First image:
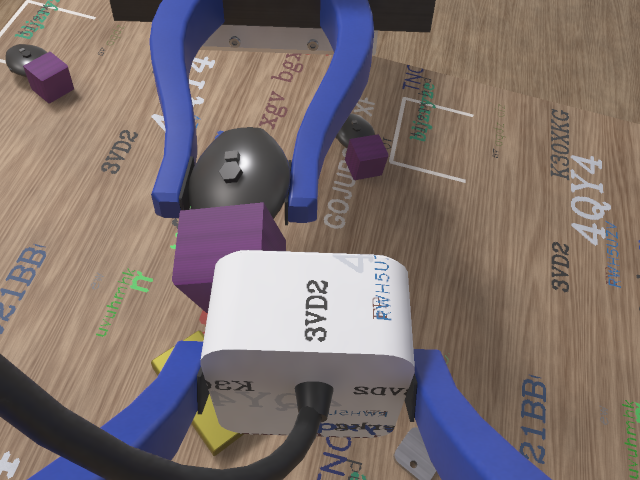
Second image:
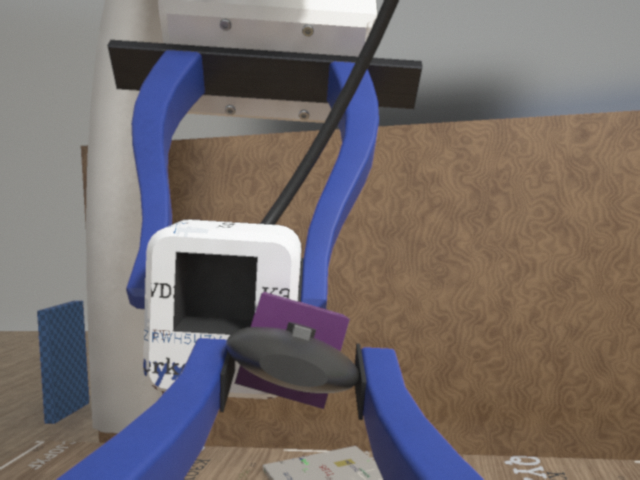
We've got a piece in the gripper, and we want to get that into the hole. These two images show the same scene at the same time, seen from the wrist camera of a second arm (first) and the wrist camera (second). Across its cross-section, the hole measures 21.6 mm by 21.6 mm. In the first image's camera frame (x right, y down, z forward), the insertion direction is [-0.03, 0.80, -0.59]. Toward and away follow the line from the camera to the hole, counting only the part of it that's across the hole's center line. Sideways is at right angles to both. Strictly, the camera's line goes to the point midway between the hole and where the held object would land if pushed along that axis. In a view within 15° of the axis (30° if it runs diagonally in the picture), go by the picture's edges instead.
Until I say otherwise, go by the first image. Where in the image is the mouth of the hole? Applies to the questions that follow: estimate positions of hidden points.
(317, 290)
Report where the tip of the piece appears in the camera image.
(230, 297)
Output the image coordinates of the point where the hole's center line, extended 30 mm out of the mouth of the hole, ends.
(320, 190)
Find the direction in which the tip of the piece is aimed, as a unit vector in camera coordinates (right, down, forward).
[0.00, 0.90, -0.43]
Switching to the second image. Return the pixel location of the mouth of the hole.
(215, 294)
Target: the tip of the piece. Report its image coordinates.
(291, 342)
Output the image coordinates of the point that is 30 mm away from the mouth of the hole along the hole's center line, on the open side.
(192, 323)
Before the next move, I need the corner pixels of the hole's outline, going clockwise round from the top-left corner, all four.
(175, 251), (258, 256), (253, 336), (172, 331)
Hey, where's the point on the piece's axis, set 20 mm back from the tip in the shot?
(292, 351)
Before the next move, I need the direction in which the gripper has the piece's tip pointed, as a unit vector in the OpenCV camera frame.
[-0.05, 0.06, 1.00]
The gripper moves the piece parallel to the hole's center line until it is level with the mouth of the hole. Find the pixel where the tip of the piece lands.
(292, 338)
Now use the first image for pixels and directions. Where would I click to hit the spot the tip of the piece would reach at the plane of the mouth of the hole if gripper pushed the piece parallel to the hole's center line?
(228, 310)
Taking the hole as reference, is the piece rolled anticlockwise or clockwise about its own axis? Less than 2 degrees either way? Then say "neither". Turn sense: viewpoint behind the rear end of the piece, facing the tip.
clockwise
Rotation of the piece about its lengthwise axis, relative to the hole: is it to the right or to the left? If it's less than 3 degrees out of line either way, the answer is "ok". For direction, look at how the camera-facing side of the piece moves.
left
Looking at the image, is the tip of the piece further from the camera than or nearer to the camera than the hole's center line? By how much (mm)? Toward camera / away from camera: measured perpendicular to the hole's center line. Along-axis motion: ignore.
12 mm further
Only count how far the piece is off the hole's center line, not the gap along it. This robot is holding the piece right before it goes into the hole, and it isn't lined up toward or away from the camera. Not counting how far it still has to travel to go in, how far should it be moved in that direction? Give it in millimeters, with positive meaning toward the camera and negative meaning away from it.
+12 mm
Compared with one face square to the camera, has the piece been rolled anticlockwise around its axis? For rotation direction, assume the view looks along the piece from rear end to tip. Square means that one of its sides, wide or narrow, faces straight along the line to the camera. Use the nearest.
no
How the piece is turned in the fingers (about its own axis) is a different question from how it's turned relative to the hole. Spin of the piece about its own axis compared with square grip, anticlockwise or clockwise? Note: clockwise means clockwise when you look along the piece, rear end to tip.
clockwise
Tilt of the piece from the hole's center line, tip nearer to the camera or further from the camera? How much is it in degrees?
11 degrees further
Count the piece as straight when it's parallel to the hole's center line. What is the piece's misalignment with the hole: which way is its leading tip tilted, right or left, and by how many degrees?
Right, 2 degrees
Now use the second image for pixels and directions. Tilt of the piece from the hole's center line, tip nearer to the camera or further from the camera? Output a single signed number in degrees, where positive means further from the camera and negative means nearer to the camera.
+11
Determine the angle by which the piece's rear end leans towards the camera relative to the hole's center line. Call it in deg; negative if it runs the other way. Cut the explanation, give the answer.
+11
